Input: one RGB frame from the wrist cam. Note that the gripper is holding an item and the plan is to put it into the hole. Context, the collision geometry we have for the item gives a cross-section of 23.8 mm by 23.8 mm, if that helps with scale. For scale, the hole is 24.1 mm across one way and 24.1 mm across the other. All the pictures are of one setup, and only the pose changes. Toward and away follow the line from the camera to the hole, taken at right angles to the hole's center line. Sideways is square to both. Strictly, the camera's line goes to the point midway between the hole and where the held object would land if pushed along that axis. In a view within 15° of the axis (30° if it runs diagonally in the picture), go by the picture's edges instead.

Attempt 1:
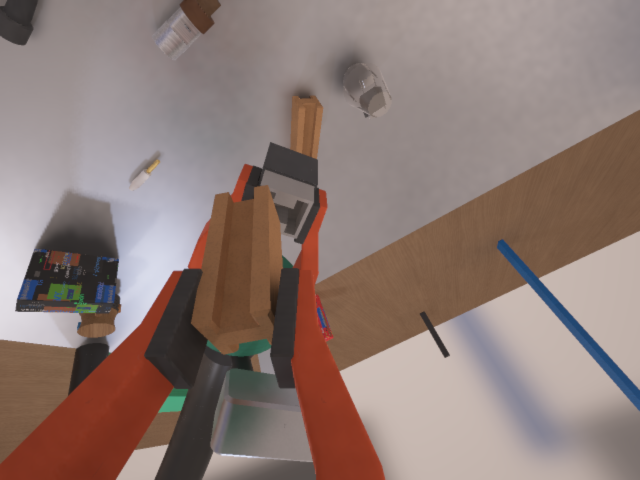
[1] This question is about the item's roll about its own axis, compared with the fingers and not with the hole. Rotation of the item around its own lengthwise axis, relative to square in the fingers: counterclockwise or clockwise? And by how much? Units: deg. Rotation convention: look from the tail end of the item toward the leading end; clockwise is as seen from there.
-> counterclockwise, 7°

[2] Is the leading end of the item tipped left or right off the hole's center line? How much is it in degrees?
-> left, 9°

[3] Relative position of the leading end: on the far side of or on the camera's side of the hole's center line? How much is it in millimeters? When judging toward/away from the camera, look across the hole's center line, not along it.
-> camera's side, 9 mm

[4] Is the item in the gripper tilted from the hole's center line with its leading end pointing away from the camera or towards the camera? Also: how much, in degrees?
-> towards, 1°
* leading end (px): (249, 207)
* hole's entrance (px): (280, 213)
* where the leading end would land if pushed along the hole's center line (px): (254, 193)
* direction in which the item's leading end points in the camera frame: [-0.13, -0.73, 0.67]
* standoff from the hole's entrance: 12 mm

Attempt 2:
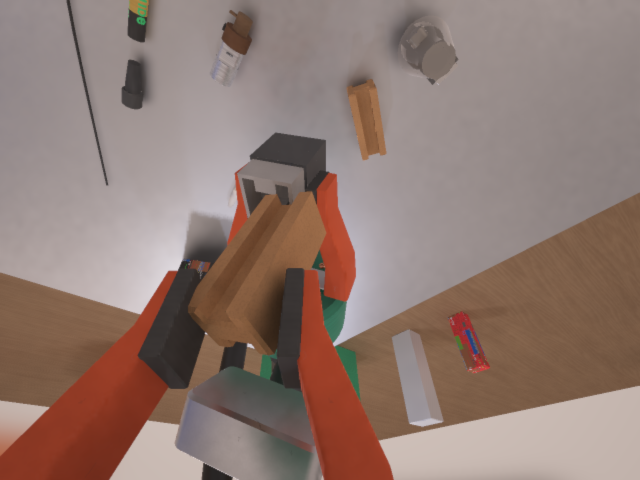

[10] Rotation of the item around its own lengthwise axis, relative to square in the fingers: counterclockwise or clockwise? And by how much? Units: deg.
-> counterclockwise, 17°

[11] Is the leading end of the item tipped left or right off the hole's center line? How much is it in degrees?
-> left, 2°

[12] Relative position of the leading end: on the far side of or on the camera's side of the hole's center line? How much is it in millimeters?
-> camera's side, 9 mm
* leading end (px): (297, 212)
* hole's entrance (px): (267, 203)
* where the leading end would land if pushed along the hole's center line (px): (299, 209)
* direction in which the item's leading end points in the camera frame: [0.30, -0.68, 0.67]
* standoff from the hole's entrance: 2 mm

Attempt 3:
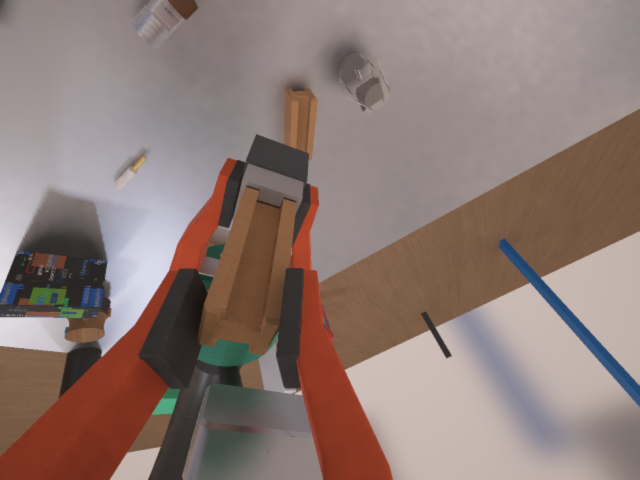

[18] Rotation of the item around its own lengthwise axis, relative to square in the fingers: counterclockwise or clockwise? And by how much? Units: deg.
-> clockwise, 22°

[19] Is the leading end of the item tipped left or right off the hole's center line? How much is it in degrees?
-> 0°

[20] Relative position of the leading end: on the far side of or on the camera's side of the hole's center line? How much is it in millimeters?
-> 0 mm

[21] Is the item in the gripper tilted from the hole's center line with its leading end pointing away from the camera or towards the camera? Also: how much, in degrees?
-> 0°
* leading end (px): (265, 212)
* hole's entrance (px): (265, 212)
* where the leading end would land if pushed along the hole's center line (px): (265, 212)
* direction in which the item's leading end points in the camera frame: [0.00, -0.68, 0.73]
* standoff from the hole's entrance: 0 mm

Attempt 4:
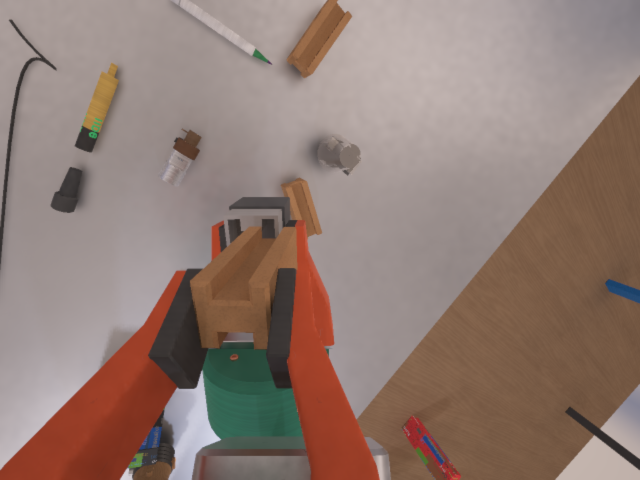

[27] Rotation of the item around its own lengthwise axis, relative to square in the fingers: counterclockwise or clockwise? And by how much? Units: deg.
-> 0°

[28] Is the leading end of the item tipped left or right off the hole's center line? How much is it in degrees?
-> right, 3°
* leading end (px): (274, 248)
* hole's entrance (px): (252, 241)
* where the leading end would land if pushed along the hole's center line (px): (275, 246)
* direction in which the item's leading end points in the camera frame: [0.05, -0.31, 0.95]
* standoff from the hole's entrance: 3 mm

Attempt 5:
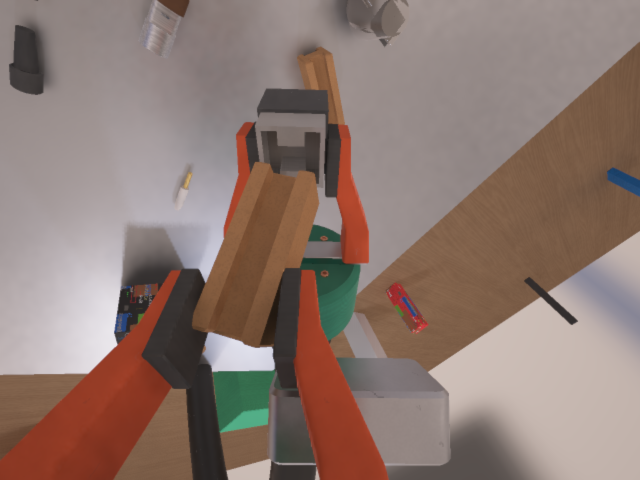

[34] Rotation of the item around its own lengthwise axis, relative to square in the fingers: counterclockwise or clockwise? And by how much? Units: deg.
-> counterclockwise, 4°

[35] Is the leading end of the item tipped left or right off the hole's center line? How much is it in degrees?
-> right, 10°

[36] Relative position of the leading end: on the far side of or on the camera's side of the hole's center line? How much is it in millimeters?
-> far side, 5 mm

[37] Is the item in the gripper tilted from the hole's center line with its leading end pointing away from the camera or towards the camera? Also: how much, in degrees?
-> towards, 30°
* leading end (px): (290, 181)
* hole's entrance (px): (291, 159)
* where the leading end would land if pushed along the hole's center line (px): (292, 169)
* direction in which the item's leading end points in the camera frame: [0.27, -0.91, 0.31]
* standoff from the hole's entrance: 10 mm

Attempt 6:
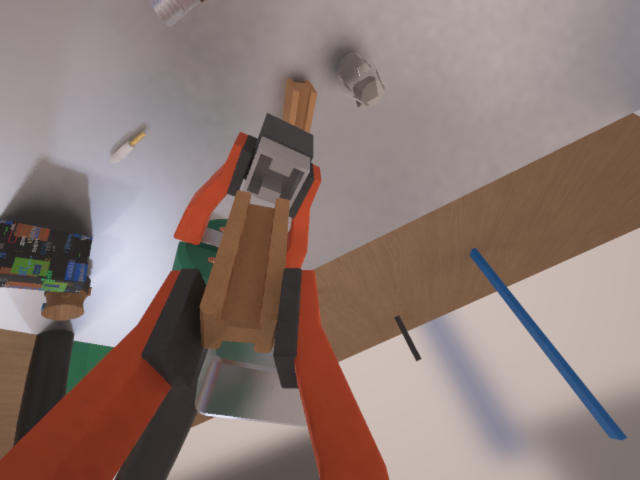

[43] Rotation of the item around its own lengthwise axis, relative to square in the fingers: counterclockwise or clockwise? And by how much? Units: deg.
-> clockwise, 15°

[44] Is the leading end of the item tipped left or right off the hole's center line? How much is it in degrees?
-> left, 1°

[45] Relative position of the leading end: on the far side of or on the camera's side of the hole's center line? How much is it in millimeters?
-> far side, 5 mm

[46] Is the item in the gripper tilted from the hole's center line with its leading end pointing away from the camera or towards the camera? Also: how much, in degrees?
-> away, 1°
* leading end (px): (261, 213)
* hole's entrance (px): (275, 181)
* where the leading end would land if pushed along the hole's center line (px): (266, 188)
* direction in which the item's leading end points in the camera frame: [-0.04, -0.67, 0.74]
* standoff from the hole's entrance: 23 mm

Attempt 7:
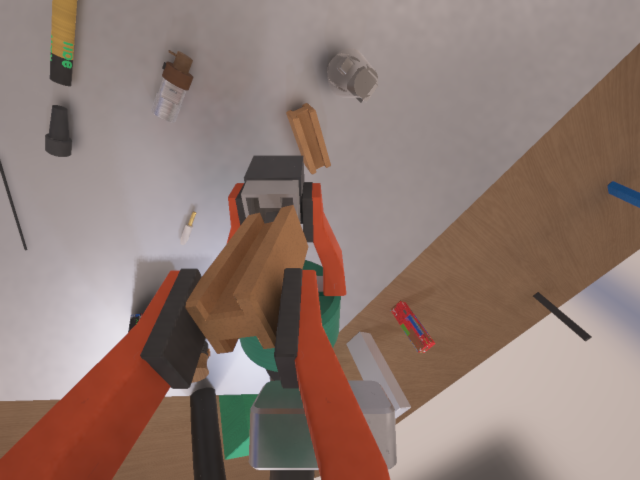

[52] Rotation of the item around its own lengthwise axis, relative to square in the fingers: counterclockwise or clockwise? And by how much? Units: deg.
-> counterclockwise, 16°

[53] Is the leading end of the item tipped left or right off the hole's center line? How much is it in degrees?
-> right, 8°

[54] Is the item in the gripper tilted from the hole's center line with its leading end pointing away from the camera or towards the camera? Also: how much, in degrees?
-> away, 7°
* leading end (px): (279, 230)
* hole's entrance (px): (271, 217)
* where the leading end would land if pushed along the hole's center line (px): (281, 217)
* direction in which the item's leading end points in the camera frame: [0.11, -0.51, 0.85]
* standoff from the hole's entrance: 11 mm

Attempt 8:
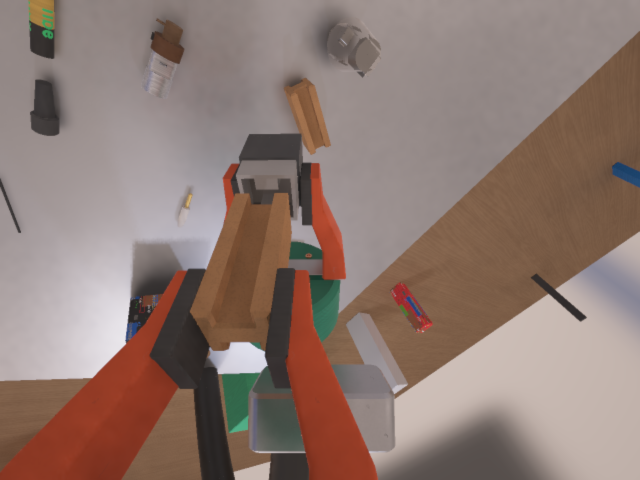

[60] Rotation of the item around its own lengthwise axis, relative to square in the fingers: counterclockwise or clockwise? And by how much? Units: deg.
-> 0°

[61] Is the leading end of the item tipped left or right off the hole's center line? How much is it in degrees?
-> 0°

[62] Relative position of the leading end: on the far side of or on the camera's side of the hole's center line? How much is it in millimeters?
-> 0 mm

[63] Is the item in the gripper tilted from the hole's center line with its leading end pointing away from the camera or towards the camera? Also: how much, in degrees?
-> 0°
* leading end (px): (265, 212)
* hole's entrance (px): (268, 199)
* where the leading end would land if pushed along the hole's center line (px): (268, 199)
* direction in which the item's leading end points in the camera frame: [0.00, -0.69, 0.73]
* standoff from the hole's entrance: 11 mm
